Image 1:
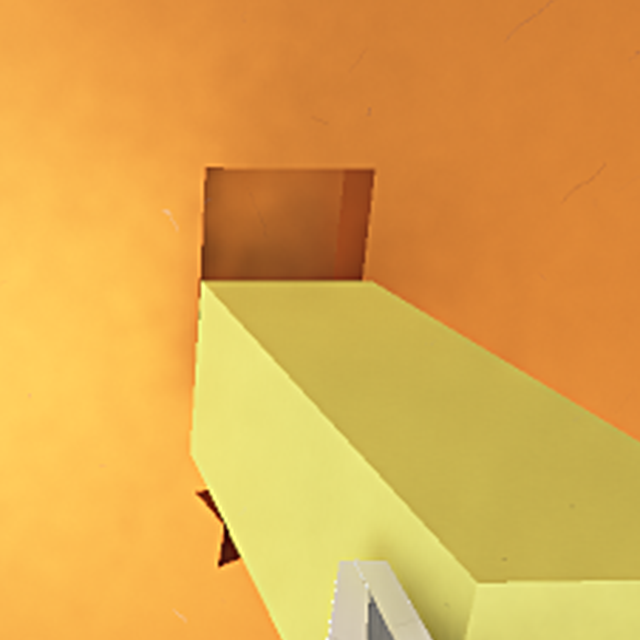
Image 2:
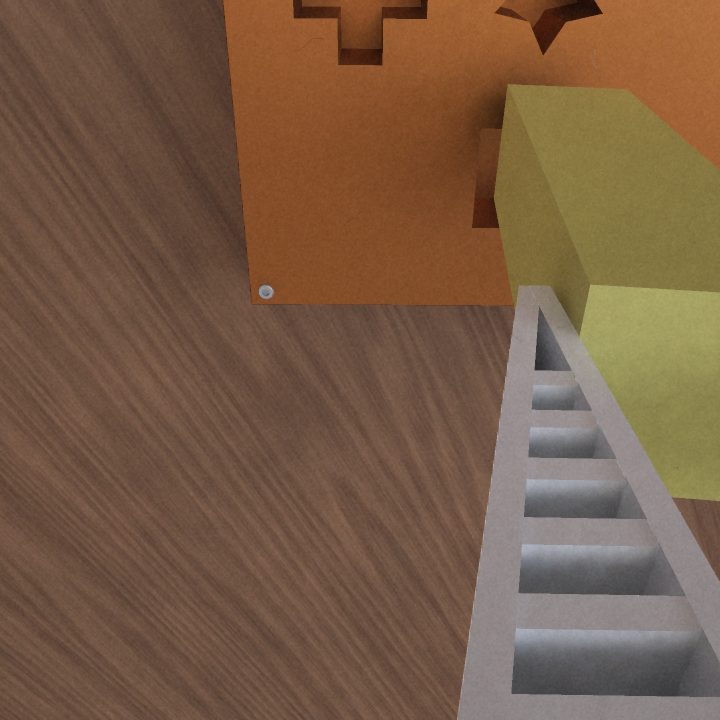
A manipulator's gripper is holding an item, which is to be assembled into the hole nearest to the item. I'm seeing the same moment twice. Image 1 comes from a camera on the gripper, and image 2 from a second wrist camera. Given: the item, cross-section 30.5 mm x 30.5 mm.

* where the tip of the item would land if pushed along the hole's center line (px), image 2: (541, 126)
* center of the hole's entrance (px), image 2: (526, 180)
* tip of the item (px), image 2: (557, 145)
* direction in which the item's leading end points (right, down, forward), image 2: [0.09, -0.52, 0.85]
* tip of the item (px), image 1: (279, 370)
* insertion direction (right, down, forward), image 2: [0.01, -0.54, 0.84]
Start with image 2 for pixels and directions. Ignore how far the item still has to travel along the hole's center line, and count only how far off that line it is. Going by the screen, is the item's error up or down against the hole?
The error is up on the screen.
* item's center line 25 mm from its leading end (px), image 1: (314, 409)
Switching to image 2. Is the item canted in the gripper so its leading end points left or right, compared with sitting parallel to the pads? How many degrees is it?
5° right
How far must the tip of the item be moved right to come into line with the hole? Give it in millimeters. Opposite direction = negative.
-2.4
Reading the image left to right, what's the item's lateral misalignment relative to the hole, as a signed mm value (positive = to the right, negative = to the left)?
+2.4 mm
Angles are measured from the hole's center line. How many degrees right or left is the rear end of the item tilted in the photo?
5° left.
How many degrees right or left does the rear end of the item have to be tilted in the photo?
5° right.
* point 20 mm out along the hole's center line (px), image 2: (540, 203)
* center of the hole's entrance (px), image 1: (283, 258)
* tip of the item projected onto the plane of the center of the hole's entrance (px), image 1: (264, 346)
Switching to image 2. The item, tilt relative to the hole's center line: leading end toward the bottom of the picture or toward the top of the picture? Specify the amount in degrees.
1° down
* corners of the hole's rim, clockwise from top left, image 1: (205, 167), (375, 168), (355, 342), (197, 342)
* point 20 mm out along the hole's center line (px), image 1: (300, 274)
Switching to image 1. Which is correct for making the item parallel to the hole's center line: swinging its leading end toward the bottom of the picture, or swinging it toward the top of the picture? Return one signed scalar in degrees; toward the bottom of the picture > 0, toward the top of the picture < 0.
1
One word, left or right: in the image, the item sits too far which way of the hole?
left
